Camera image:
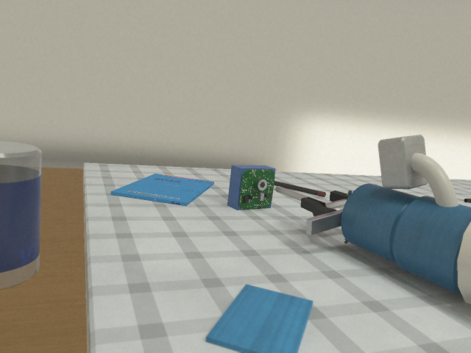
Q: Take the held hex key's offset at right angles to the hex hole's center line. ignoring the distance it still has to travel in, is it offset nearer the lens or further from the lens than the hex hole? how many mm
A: further from the lens, 9.0 mm
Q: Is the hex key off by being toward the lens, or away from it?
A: Away from the lens, 9.0 mm.
